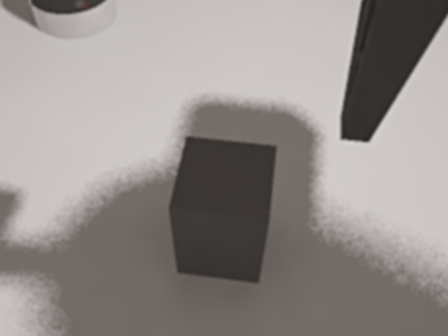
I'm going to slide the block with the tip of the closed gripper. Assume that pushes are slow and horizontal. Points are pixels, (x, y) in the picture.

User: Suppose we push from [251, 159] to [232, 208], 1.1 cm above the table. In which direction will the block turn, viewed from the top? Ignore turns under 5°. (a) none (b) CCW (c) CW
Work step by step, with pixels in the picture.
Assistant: In the picture, it goes mostly down.
The center of mass is at [224, 213]. Projected to the push's height, it's at [223, 228].
The push's line passes through the center of mass.
Pushing down, through the center of mass, slides it with almost no turn.
Answer: a
